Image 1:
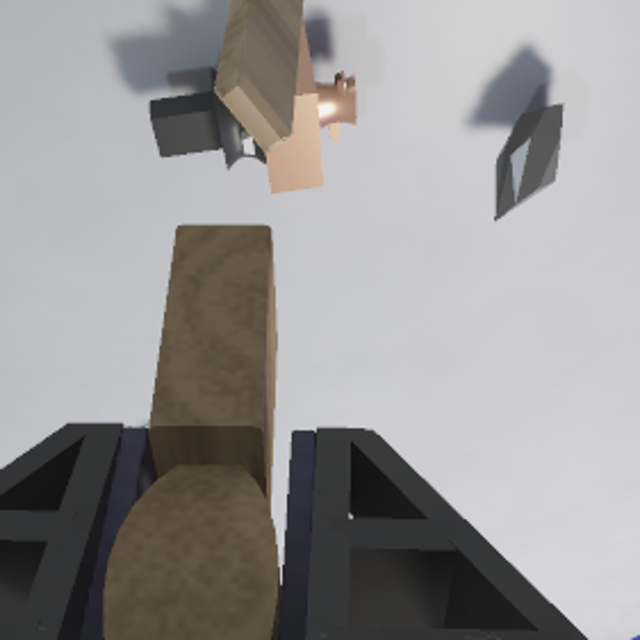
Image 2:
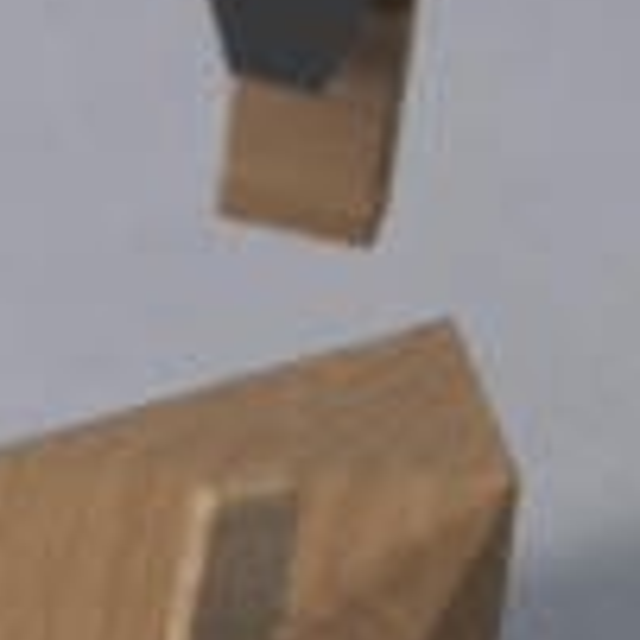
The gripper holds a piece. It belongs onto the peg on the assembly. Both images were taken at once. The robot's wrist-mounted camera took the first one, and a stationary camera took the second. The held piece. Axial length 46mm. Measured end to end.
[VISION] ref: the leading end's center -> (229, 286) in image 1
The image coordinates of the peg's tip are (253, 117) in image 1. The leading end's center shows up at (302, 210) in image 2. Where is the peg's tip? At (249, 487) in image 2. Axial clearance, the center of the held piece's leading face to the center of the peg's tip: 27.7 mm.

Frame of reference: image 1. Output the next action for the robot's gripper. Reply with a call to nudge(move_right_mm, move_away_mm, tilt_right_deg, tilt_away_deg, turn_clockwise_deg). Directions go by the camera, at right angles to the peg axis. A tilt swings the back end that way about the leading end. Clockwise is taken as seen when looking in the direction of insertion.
nudge(0.1, 0.1, -2, -2, -36)
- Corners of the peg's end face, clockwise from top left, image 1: (218, 95), (238, 80), (286, 139), (266, 153)
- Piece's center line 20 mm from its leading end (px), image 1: (215, 463)
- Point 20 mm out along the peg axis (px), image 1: (237, 233)
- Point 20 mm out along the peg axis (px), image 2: (286, 289)
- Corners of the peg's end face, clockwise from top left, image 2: (200, 484), (285, 472), (298, 490), (213, 502)
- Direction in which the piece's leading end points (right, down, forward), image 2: [-0.14, 0.80, 0.59]
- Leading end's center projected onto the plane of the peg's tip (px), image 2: (251, 487)
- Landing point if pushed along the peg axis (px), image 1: (252, 116)
